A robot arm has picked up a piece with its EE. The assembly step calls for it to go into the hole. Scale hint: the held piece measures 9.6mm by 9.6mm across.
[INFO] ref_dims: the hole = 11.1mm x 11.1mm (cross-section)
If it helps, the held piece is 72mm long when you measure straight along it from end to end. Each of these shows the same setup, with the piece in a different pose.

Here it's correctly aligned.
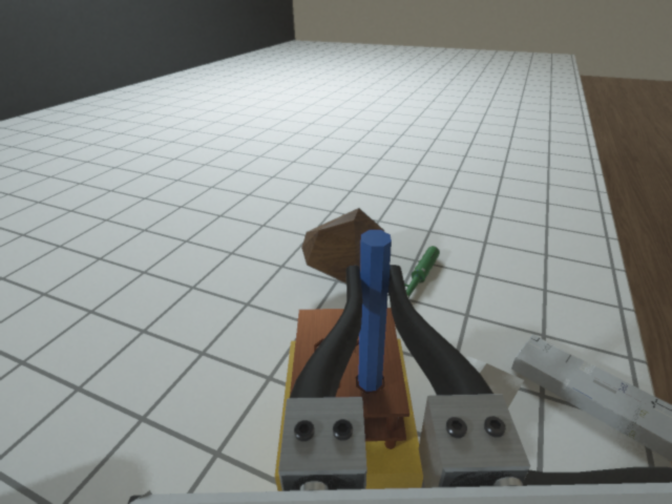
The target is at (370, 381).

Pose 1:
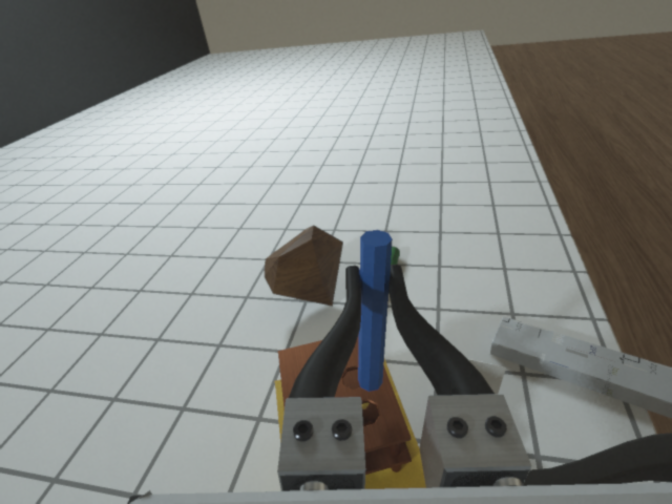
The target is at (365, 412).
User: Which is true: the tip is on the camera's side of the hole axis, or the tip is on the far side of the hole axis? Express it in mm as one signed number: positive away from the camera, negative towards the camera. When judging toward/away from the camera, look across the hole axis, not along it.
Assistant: +8

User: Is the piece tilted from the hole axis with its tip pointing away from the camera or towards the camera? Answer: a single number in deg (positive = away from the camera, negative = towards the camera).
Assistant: -1

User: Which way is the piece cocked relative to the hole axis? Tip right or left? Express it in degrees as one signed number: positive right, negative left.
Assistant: -6
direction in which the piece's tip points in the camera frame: [0.01, 0.83, 0.56]
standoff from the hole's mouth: 9 mm
